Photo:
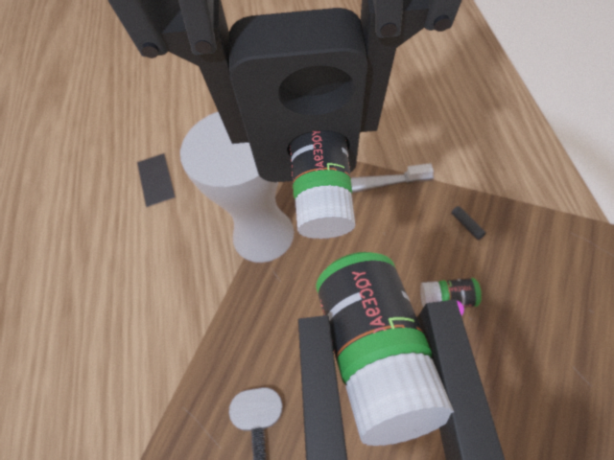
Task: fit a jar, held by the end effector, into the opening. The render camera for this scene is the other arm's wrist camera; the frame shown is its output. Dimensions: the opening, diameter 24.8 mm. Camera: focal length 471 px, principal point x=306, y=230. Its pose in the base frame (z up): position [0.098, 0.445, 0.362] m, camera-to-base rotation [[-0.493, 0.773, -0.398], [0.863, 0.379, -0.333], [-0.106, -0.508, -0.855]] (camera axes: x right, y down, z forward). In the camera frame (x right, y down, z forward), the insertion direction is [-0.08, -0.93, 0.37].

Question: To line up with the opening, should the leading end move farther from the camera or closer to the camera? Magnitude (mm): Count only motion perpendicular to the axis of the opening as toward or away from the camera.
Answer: farther, 0.4 mm

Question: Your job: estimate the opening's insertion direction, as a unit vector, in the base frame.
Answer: [-0.83, -0.54, 0.16]

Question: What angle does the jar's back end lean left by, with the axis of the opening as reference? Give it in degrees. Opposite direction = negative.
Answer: -10

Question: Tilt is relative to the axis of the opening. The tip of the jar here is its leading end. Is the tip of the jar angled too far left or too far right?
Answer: Too far left

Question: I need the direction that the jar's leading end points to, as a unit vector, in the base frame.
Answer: [-0.72, -0.68, -0.15]

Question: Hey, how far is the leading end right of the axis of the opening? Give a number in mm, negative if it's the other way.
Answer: 5.1

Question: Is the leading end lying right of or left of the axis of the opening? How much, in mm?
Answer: right, 5.1 mm

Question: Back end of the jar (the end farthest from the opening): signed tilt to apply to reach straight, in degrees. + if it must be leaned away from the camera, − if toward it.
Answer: 18°

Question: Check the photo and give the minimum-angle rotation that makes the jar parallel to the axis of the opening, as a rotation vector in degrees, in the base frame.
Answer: [-11, 14, -10]

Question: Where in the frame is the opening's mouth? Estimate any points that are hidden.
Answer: x=316, y=92

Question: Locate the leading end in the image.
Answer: x=353, y=272

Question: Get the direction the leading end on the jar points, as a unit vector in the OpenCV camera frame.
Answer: [-0.21, -0.74, 0.64]

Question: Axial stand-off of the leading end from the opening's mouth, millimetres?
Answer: 61.4 mm

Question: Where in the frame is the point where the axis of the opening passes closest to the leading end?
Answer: x=335, y=275

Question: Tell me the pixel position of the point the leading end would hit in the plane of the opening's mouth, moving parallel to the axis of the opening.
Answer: x=331, y=89
